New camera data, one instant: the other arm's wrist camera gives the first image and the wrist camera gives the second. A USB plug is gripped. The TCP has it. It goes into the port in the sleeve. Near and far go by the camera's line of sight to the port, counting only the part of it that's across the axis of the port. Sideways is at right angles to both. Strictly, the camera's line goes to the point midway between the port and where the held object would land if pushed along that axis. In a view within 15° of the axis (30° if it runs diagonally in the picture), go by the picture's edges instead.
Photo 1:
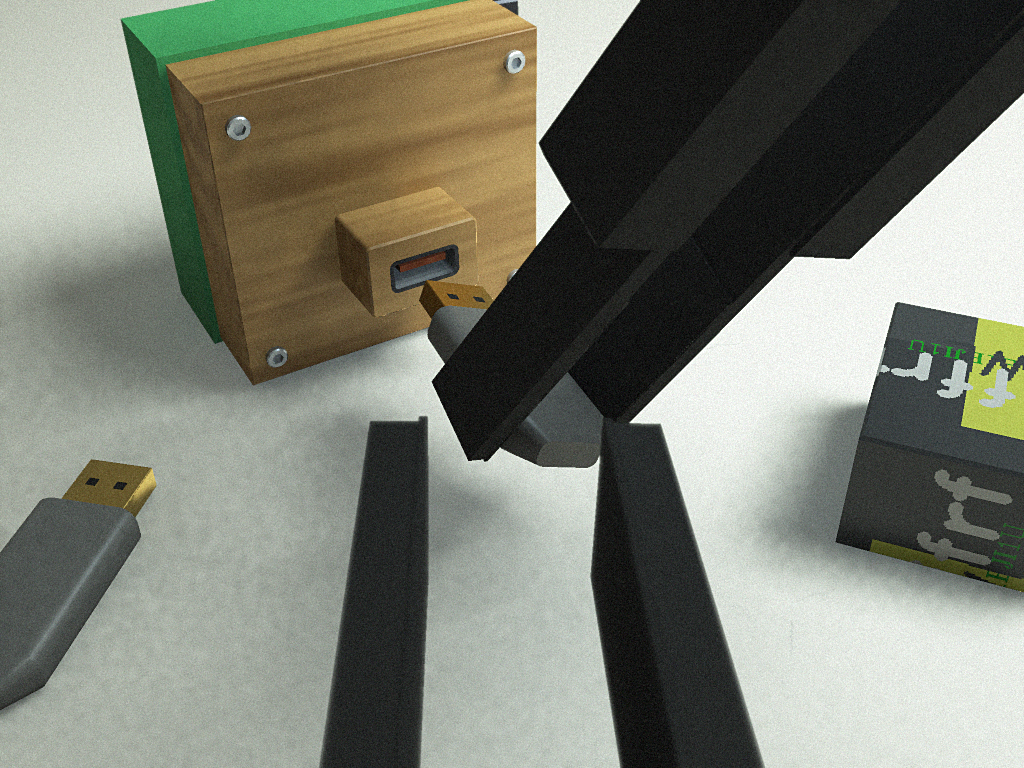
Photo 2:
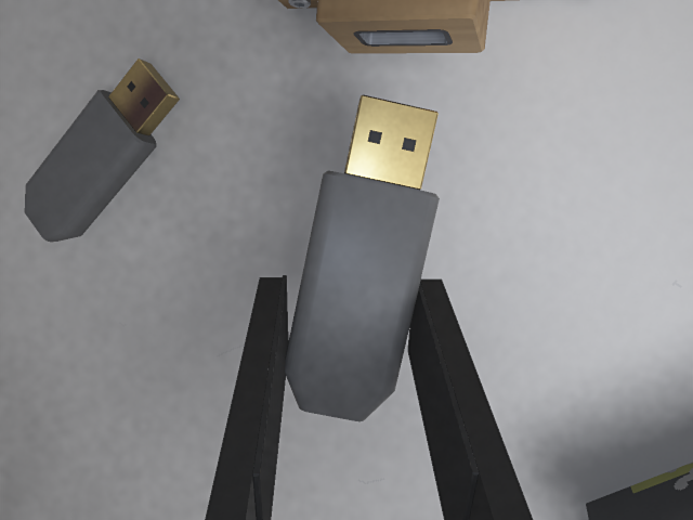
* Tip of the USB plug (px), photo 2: [398, 105]
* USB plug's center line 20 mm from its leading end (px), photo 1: [493, 350]
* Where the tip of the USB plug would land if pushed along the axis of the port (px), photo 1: [426, 268]
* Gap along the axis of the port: 9.9 mm
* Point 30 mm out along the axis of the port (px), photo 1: [504, 348]
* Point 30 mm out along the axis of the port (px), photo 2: [383, 235]
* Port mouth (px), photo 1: [425, 268]
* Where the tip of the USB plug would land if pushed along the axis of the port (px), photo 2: [405, 38]
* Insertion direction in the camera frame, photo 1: [-0.50, -0.52, 0.69]
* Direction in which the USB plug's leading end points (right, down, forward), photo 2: [0.21, -0.97, -0.12]
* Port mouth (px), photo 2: [403, 38]
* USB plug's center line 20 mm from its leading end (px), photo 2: [370, 232]
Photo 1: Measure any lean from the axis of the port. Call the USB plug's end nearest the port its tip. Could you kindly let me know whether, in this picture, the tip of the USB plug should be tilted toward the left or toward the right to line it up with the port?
The tip should be tilted toward the left.
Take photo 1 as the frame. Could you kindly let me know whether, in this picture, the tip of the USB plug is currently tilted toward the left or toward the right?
The tip is tilted toward the right.
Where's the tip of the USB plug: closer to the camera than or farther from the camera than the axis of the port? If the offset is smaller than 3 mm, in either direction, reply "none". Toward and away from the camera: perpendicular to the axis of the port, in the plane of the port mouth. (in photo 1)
none
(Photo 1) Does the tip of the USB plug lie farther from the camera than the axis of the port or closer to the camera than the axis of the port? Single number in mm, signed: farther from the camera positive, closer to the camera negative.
0.3
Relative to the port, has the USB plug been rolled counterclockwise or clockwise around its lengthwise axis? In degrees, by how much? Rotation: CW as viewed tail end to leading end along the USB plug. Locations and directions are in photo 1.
22° clockwise
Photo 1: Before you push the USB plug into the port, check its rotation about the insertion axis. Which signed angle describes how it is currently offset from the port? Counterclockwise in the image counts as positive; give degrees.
-22°
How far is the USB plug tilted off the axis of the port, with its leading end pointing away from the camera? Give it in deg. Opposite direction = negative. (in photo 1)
4
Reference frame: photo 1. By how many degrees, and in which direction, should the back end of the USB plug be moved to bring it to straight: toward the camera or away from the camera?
4°, away from the camera
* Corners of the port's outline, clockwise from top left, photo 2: [357, 32], [442, 31], [447, 43], [367, 44]
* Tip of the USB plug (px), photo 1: [451, 293]
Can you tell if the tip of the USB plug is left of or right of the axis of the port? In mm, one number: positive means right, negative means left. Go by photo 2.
0.3
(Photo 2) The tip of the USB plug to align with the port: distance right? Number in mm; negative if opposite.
-0.3
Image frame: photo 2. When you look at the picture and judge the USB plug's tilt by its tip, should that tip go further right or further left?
The tip should go further left.
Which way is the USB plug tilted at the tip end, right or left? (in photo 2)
Right
